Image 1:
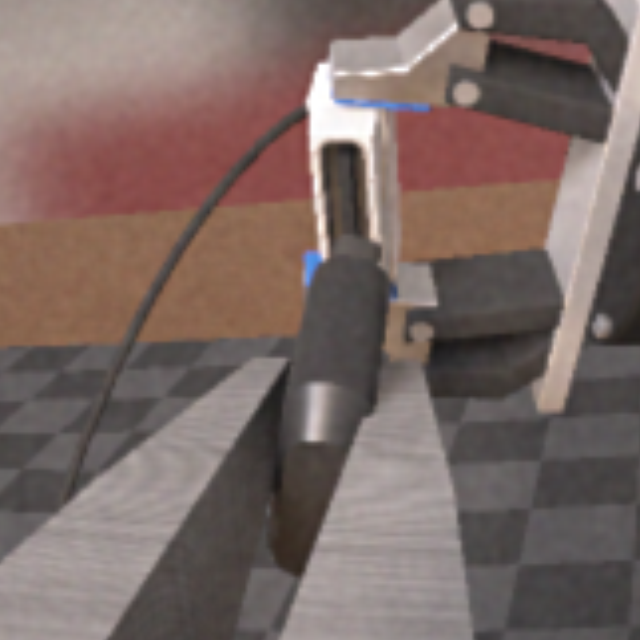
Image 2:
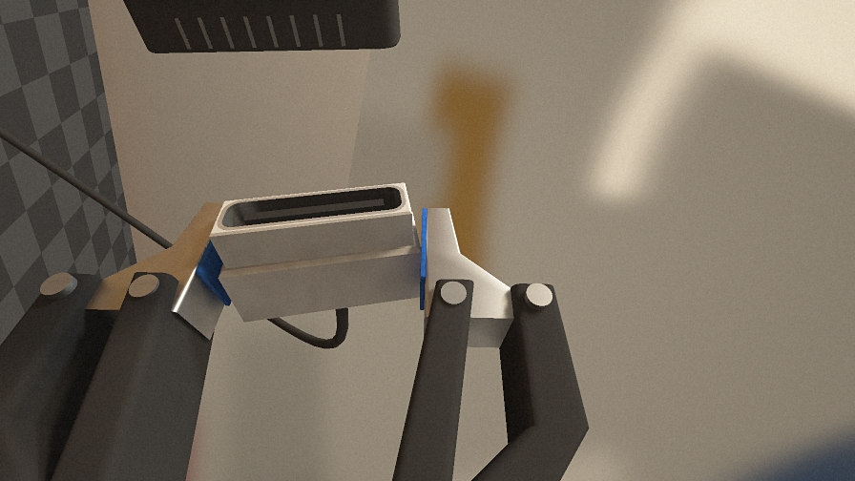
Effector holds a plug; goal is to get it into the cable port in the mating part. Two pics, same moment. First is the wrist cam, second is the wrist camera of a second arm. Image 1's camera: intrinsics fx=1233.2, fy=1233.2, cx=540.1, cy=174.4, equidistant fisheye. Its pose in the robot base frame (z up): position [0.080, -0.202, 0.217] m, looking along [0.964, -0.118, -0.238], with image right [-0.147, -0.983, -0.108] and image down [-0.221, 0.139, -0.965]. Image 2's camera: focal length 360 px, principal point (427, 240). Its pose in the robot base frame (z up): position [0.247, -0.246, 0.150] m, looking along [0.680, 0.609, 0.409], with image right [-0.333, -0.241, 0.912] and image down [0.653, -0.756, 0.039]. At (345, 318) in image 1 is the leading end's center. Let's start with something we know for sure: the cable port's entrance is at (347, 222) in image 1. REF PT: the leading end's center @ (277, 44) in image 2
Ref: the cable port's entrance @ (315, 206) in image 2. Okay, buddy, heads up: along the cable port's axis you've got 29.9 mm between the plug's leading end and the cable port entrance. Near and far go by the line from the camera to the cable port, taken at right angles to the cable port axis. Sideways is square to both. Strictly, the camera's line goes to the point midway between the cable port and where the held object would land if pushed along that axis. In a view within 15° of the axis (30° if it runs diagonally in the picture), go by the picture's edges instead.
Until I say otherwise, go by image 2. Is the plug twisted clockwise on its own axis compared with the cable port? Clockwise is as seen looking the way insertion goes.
Yes
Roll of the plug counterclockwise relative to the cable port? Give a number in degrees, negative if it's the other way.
-12
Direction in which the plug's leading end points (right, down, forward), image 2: [0.03, 0.74, 0.67]
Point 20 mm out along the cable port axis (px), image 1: (333, 288)
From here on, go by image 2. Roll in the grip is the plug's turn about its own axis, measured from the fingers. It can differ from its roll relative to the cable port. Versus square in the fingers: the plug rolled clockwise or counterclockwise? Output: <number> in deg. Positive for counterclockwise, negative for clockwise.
-12
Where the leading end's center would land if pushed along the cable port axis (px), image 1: (364, 216)
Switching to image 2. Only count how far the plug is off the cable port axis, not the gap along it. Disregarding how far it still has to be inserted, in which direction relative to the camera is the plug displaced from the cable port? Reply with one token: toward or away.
toward
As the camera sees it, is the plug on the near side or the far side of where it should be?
the near side
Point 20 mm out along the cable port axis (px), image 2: (288, 106)
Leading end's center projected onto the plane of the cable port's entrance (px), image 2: (321, 215)
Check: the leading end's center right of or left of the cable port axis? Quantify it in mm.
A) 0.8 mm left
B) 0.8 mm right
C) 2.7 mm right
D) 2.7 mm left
B
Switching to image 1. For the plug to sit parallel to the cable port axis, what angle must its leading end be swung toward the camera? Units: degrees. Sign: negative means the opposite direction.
-1
